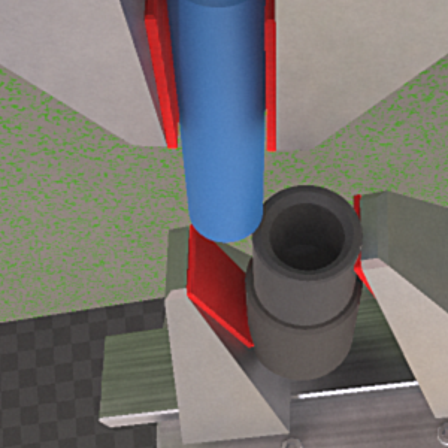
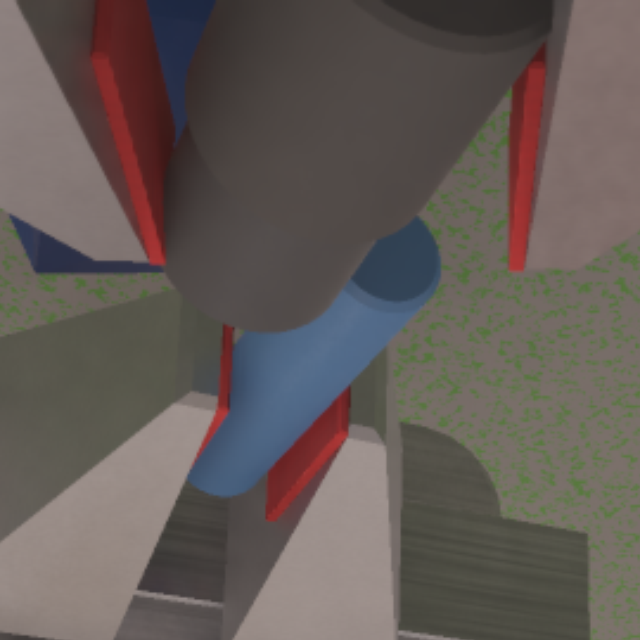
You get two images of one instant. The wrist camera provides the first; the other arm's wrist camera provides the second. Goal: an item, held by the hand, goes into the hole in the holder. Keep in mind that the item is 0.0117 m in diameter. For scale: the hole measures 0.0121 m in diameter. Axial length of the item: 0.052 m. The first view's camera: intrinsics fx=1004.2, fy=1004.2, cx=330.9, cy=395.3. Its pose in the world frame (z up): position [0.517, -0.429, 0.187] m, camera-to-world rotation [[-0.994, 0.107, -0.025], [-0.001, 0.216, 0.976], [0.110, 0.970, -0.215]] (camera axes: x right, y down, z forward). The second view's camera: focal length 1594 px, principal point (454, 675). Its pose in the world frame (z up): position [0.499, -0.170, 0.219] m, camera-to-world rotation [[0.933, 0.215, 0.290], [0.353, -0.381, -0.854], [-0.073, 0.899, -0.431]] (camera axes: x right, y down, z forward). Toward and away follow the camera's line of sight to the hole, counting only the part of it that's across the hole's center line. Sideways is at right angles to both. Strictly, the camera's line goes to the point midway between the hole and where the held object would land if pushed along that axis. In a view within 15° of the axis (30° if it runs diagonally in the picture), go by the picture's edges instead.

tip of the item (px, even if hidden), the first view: (225, 212)
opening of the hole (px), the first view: (307, 232)
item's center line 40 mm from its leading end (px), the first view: (219, 37)
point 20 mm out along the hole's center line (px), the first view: (311, 165)
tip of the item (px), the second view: (386, 249)
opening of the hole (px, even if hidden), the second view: (248, 242)
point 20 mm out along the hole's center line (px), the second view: (189, 347)
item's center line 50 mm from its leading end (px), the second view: (223, 445)
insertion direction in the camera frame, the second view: [0.40, -0.28, -0.87]
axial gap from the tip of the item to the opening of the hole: 0 mm
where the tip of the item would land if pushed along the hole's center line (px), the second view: (388, 247)
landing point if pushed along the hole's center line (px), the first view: (226, 213)

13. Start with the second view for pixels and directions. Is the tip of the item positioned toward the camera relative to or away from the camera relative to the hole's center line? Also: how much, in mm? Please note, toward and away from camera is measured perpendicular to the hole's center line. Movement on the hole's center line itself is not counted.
away, 8 mm

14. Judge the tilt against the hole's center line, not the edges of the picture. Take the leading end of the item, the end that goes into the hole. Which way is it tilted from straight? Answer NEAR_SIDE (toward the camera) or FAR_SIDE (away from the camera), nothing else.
NEAR_SIDE

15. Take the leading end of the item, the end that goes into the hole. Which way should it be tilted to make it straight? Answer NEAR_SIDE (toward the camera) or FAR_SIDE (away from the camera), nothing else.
FAR_SIDE
